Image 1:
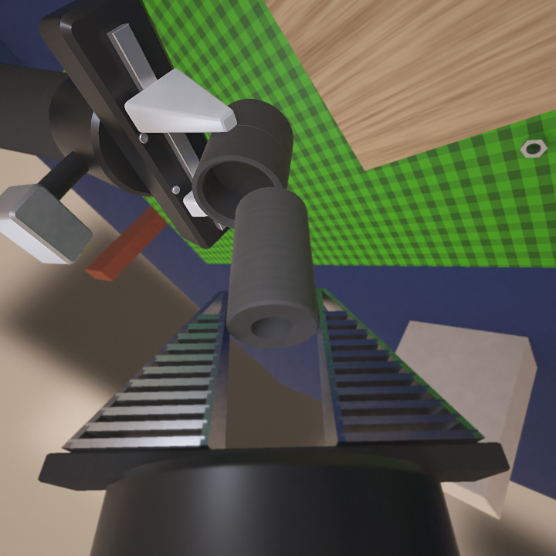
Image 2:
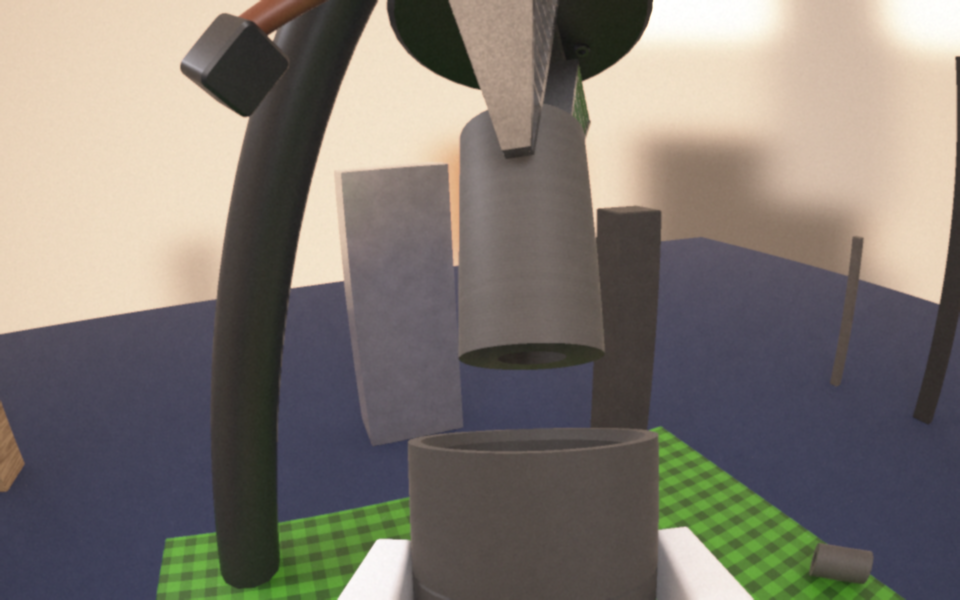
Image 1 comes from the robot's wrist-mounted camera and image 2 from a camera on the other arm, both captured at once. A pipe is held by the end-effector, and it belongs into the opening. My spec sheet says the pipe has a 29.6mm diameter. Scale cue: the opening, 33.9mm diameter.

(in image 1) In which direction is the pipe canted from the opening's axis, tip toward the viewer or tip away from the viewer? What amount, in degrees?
away, 3°
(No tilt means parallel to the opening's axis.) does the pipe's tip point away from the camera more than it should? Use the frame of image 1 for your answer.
yes
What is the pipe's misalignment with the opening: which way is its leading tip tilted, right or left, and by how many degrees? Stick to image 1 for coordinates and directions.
Left, 7 degrees
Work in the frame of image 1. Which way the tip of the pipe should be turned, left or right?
It should be turned to the right.
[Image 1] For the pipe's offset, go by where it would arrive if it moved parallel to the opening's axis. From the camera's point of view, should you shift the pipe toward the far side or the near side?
The far side
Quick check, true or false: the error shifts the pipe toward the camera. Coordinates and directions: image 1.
True
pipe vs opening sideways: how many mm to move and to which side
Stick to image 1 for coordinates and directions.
15.5 mm, left
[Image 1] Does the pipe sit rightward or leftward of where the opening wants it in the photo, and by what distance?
Rightward, 15.5 mm
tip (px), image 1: [271, 216]
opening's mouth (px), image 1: [238, 196]
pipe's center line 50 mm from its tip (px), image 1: [272, 321]
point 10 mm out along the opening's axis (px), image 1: [234, 212]
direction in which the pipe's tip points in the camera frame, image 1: [-0.02, -0.79, 0.62]
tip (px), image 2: [531, 358]
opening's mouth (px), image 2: [533, 438]
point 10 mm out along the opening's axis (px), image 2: [531, 379]
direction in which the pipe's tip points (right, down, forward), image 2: [0.01, 0.96, -0.29]
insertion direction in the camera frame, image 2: [0.02, 0.99, -0.17]
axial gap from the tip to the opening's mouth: 14.6 mm
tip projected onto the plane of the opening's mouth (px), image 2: [533, 430]
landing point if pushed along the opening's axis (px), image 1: [275, 193]
